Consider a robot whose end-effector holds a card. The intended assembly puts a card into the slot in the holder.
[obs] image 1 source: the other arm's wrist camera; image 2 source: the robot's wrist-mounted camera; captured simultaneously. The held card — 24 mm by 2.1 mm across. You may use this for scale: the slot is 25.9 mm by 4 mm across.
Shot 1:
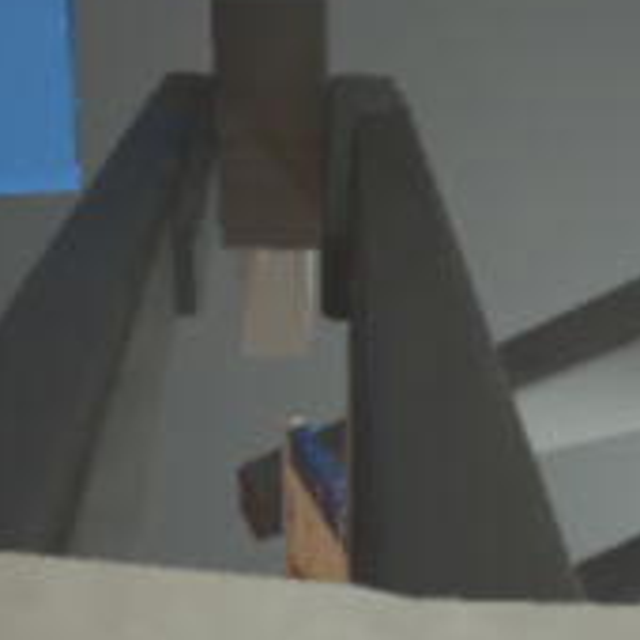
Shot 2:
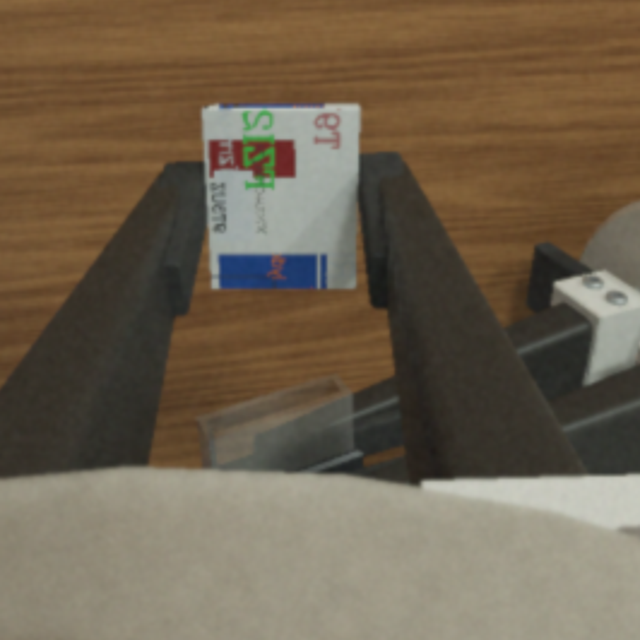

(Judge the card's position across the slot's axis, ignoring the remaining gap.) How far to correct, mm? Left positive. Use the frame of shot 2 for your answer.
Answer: 2.7 mm
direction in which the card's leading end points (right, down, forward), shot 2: [0.02, 0.91, 0.42]
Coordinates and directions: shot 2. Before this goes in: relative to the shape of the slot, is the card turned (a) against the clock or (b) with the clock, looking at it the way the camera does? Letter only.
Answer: b
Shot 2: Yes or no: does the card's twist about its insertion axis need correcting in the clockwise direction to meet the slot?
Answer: No
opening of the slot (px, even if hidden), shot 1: [281, 273]
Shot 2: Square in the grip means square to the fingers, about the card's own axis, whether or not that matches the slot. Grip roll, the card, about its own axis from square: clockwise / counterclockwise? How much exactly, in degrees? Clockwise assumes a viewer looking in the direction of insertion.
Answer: 0°
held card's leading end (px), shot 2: [283, 286]
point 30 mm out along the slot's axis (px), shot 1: [284, 473]
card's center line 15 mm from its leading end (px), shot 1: [329, 565]
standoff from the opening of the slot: 0.0290 m
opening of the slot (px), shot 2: [275, 405]
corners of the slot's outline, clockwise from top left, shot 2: [206, 419], [332, 379], [341, 391], [214, 432]
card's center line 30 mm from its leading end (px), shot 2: [281, 118]
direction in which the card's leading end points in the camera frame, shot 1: [-0.01, -0.90, -0.44]
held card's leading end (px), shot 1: [329, 473]
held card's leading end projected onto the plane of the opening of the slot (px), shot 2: [291, 421]
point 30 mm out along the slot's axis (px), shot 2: [266, 267]
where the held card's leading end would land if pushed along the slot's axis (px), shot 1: [330, 277]
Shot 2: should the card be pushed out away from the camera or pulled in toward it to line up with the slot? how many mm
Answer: pushed out away from the camera, 4.9 mm
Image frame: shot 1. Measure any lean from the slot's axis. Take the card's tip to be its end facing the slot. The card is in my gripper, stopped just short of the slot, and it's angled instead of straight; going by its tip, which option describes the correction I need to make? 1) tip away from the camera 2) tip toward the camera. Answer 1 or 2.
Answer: 2
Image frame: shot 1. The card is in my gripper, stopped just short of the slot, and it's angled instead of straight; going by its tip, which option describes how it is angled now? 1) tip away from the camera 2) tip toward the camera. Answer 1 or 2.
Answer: 1
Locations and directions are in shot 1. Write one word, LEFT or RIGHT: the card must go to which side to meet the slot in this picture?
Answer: LEFT
